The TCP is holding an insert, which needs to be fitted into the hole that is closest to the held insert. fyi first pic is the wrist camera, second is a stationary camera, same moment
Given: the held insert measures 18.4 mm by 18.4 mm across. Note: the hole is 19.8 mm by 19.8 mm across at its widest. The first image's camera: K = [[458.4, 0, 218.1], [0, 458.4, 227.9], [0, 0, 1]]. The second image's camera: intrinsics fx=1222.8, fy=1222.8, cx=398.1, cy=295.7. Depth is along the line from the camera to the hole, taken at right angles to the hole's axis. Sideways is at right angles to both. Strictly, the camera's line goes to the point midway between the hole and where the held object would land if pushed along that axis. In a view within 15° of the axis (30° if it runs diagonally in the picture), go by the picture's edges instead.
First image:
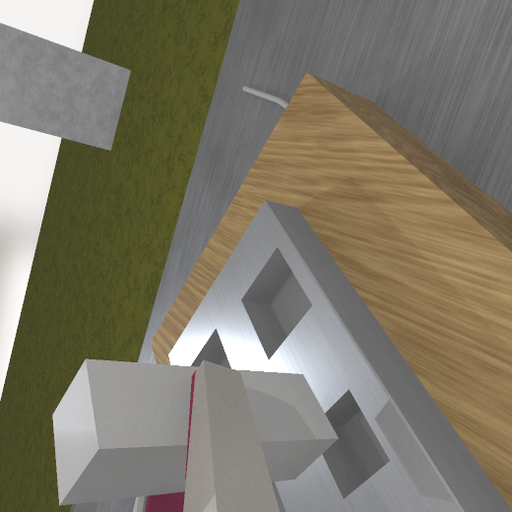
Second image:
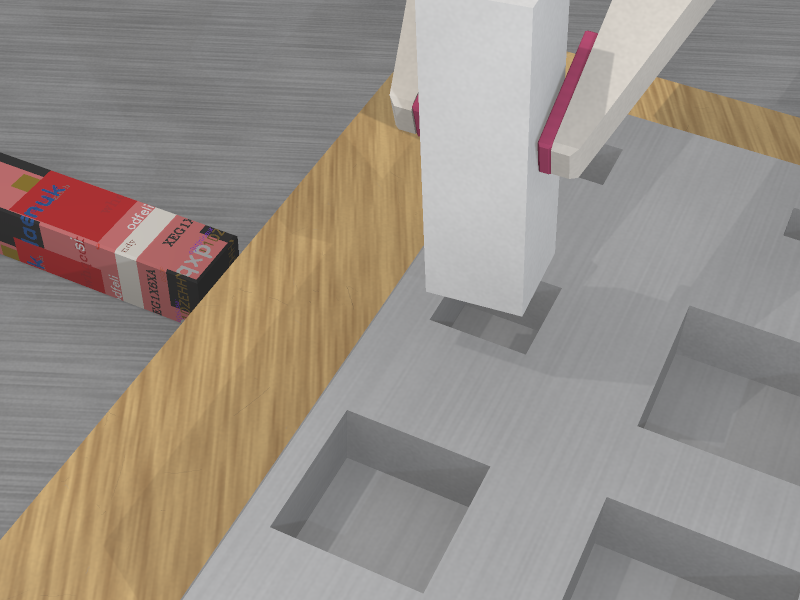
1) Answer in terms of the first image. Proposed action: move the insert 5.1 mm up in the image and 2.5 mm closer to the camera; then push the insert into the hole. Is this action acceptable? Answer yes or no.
No. That move goes the wrong way. Tilt the insert's back end 4.7° farther from the camera, pivoting on its leading end. Move the insert 5.1 mm down in the image and 2.5 mm closer to the camera. Then guide it straight in.

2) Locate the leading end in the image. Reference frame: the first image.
(299, 425)

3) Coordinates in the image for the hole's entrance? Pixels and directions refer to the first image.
(346, 443)

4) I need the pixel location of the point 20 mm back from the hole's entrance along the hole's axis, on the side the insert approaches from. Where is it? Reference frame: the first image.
(289, 448)

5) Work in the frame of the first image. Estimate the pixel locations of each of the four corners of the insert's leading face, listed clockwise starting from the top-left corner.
(303, 374), (338, 438), (294, 479), (265, 414)

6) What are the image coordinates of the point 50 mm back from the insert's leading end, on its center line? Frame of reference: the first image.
(124, 428)

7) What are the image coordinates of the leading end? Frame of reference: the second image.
(491, 272)

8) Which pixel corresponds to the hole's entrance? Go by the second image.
(496, 303)

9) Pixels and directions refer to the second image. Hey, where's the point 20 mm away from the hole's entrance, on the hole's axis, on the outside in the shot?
(506, 227)

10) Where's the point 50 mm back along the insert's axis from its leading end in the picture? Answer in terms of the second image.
(494, 31)

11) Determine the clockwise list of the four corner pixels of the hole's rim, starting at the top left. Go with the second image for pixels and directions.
(470, 256), (562, 288), (525, 354), (429, 319)

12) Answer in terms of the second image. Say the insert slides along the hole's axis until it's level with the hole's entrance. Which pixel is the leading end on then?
(485, 322)

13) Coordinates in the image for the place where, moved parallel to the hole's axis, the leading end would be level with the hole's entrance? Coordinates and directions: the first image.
(336, 423)

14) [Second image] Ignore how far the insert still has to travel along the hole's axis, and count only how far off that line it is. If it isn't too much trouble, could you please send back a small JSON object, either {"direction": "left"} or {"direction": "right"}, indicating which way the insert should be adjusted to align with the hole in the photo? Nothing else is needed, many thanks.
{"direction": "right"}

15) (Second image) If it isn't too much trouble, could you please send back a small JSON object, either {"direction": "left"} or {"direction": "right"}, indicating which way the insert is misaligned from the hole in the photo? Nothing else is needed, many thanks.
{"direction": "left"}

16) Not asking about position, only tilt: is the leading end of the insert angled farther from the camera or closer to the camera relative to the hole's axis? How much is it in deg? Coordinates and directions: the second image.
Closer, 2.1°

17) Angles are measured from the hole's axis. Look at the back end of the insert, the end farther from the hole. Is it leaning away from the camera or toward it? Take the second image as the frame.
Away
